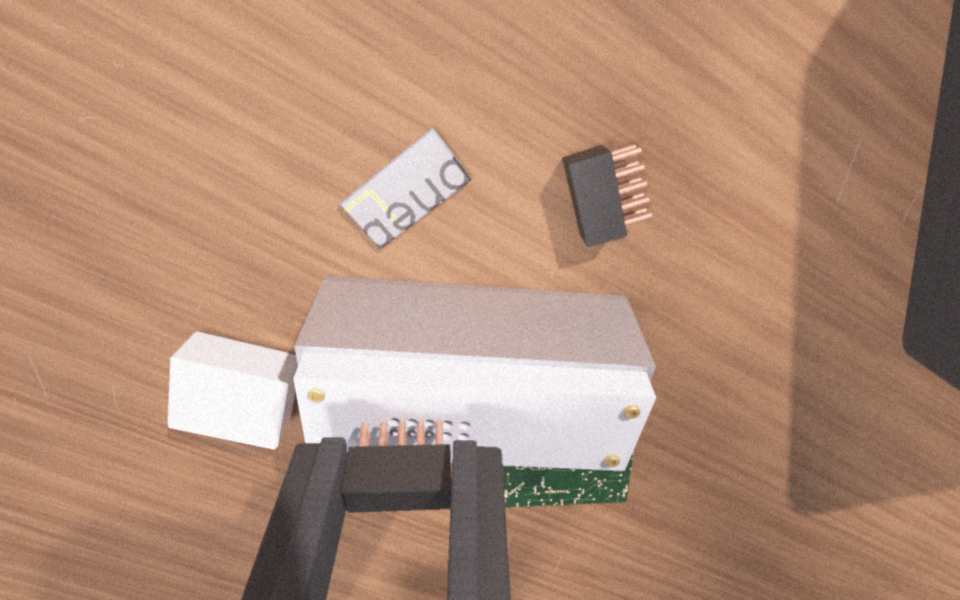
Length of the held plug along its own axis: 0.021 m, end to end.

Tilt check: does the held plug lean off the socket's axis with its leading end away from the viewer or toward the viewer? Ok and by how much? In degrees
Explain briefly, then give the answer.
Leading end at x=402, y=427
20 mm back along its center line: x=398, y=496
If it were straight, that would be at x=393, y=492
The difference has a component of 4.8 px away from the viewer
At about 2.28 px/mm, that's 4.8 / 2.28 = 2.1 mm
Its tail end leans asin(2.1 / 20) = 6° that way, so its leading end points toward the viewer
Answer: Toward, 6°

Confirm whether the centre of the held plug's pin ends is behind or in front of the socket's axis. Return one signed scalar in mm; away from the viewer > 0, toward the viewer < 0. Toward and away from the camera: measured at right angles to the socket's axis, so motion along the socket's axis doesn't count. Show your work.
Leading end at x=402, y=427, socket at x=429, y=429
Gap along the axis ≈ 2.9 mm
Pushed straight in, it lands at x=404, y=419
Its miss has a component of 7.3 px toward the viewer
Scale that way ≈ 2.27 px/mm
Offset = 7.3 / 2.27 = 3.2 mm
Answer: -3.2

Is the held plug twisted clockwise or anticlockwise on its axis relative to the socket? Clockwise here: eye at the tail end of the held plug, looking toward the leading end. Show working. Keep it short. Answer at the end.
Across its leading end, its midline runs from x=362, y=428 to x=442, y=427
Matched to the socket, that would run from x=362, y=427 to x=442, y=428
So it's rolled about 2° anticlockwise
Answer: Anticlockwise

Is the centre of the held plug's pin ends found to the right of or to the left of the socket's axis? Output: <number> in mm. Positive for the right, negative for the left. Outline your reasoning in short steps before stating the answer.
Leading end at x=402, y=427, socket at x=429, y=429
Gap along the axis ≈ 2.9 mm
Pushed straight in, it lands at x=404, y=419
Its miss has a component of 26.2 px to the left
Scale that way ≈ 3.48 px/mm
Offset = 26.2 / 3.48 = 7.5 mm
Answer: -7.5

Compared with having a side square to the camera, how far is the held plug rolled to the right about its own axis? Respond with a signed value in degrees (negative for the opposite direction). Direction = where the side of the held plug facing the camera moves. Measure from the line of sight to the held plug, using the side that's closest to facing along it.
-5

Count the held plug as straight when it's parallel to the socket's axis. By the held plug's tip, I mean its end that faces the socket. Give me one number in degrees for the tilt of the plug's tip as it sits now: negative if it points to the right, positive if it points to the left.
+4°

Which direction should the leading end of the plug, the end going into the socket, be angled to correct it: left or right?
right
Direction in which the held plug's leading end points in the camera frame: [-0.06, -0.68, 0.73]
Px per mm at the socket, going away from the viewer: 2.2
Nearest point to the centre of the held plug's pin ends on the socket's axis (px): x=428, y=437
